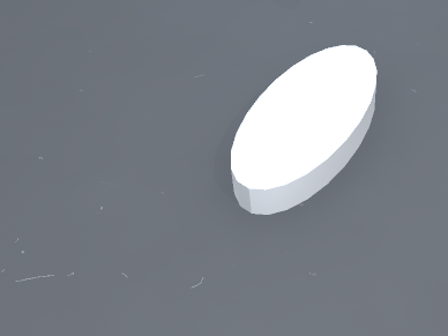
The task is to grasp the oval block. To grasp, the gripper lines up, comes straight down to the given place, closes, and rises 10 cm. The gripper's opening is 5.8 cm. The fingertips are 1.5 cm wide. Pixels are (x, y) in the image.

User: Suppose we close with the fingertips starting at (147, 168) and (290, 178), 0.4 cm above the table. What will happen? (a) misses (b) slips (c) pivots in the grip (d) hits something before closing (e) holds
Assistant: d
